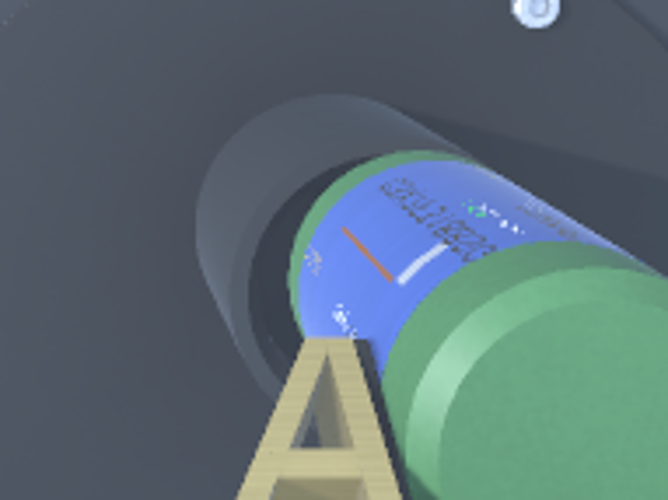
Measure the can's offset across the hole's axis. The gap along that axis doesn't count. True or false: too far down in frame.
False

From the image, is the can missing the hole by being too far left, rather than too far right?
Yes

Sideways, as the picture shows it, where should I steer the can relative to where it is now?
Further right

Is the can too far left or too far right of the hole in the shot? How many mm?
Left, 0.7 mm
